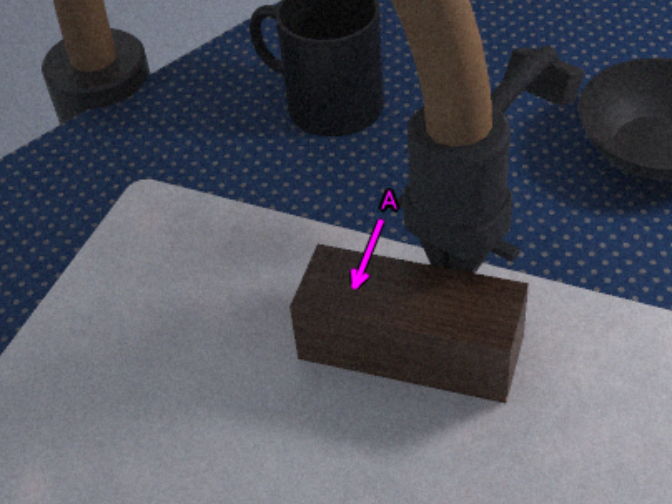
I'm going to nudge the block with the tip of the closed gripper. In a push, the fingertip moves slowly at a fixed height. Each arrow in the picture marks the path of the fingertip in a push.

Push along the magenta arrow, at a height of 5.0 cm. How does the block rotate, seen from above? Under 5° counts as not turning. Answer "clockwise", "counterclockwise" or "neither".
counterclockwise
